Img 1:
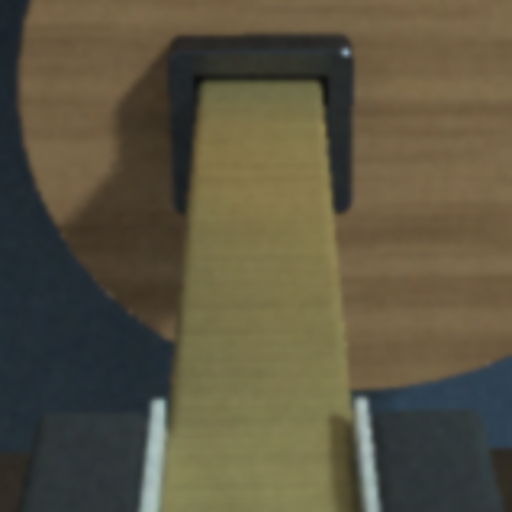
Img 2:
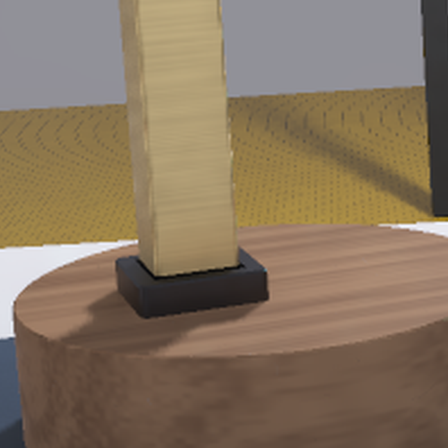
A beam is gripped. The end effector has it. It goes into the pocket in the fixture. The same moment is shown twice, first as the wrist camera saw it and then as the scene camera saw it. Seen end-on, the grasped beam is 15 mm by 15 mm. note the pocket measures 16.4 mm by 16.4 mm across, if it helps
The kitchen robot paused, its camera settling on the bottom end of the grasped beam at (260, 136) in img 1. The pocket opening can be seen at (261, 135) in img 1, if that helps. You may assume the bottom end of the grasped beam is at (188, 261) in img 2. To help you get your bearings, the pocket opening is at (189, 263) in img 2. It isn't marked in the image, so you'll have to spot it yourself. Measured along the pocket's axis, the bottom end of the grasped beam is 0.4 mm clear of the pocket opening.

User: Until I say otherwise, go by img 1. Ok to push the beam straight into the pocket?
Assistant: Yes. It's lined up and straight, so slide it straight in.
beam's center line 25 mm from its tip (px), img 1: (260, 233)
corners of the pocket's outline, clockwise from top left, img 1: (193, 75), (327, 74), (326, 193), (197, 194)
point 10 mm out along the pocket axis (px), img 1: (261, 171)
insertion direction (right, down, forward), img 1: [0.00, -0.41, 0.91]
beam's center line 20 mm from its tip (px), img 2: (180, 150)
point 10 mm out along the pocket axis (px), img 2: (185, 208)
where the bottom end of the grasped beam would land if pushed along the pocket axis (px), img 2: (188, 263)
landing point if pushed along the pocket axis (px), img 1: (260, 135)
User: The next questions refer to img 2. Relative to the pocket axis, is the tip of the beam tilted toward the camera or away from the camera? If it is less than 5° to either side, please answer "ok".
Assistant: ok
